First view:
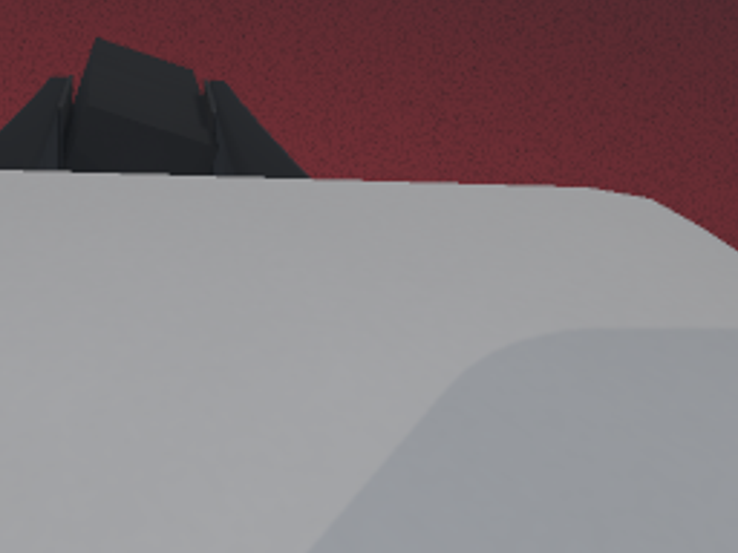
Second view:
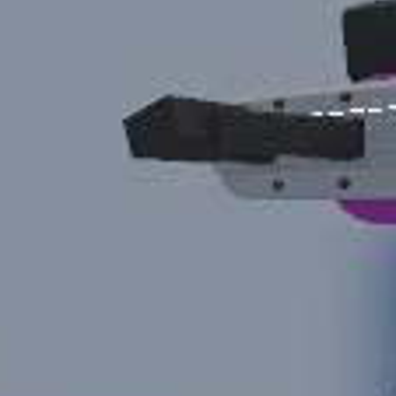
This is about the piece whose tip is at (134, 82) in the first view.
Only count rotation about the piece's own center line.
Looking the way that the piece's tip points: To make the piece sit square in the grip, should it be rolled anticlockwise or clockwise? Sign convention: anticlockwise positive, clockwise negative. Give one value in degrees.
+18

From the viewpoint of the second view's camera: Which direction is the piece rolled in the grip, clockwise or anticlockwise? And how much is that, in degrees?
anticlockwise, 18 degrees

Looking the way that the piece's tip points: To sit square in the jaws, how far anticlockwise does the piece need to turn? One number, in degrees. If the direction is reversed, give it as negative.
+18

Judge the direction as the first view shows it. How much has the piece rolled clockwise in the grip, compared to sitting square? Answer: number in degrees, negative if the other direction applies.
+18
